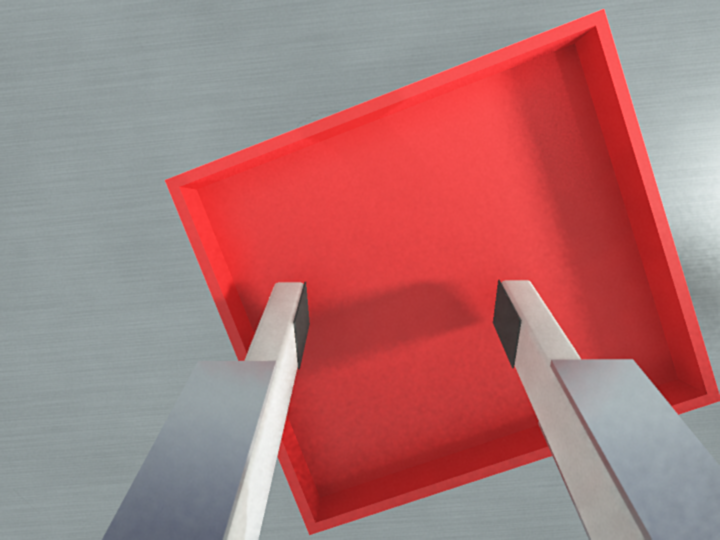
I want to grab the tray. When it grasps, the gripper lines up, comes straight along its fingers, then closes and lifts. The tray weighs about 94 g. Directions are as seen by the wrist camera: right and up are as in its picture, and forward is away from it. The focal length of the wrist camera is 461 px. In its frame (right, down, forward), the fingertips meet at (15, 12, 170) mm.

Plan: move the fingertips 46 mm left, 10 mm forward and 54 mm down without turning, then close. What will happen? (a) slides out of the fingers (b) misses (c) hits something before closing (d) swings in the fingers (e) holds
e

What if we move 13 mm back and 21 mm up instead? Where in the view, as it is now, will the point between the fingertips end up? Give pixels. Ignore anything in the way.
(404, 244)

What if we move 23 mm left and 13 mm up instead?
(339, 266)

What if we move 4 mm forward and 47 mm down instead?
(400, 425)

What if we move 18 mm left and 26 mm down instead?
(352, 372)

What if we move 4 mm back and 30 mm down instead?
(402, 387)

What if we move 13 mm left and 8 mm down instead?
(365, 323)
